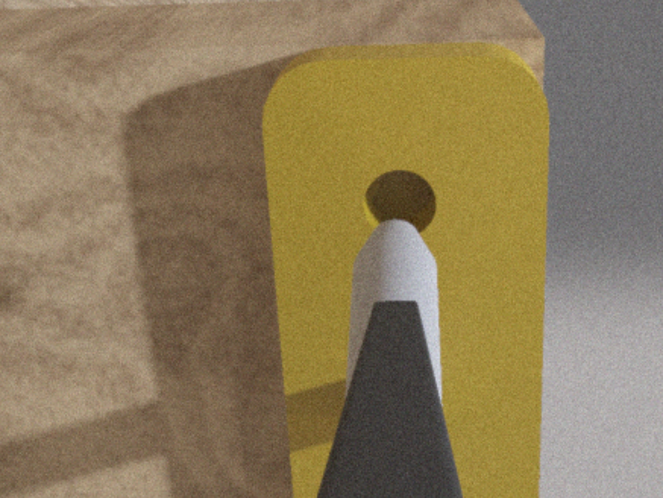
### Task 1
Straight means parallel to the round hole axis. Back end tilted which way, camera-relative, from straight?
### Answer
Away from the camera.

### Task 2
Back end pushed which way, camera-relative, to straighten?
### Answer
Toward the camera.

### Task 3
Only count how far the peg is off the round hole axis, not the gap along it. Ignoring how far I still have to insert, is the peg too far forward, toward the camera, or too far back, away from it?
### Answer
It's too far forward.

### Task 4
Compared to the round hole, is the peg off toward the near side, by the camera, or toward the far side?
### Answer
Toward the near side, 1.7 mm.
